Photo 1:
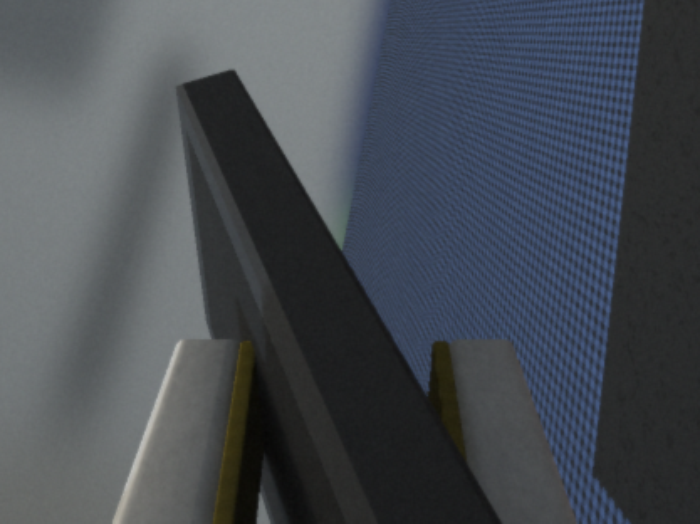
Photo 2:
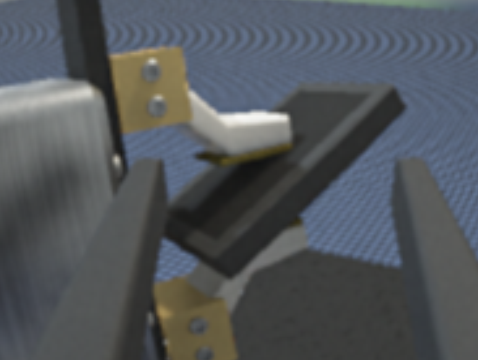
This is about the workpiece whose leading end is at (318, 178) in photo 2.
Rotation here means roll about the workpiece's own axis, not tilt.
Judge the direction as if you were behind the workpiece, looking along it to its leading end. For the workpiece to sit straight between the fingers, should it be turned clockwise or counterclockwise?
Counterclockwise
